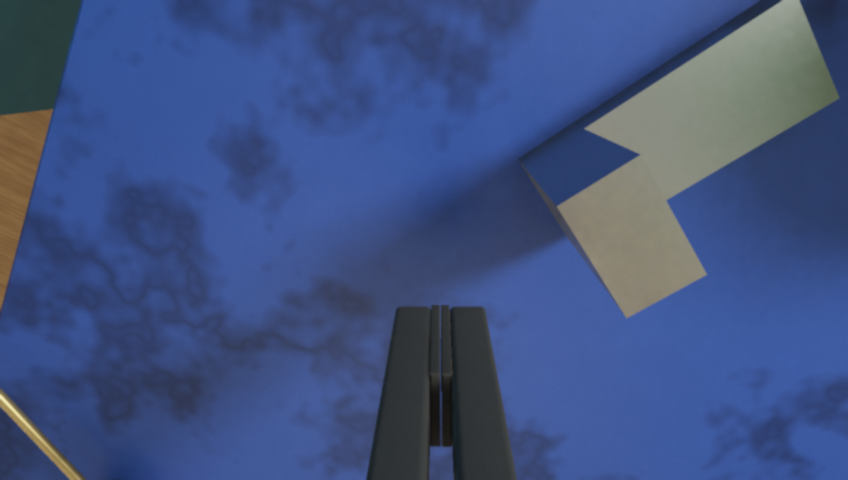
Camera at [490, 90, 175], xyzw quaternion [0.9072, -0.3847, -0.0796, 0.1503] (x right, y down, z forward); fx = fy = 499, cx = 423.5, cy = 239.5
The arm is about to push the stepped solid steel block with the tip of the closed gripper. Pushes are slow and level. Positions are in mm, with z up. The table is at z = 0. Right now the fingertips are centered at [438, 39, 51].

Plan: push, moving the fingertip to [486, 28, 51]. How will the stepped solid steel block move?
It slides along with almost no turn.

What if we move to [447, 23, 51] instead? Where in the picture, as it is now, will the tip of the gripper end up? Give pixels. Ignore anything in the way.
[504, 349]

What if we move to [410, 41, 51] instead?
[372, 389]

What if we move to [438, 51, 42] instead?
[411, 295]
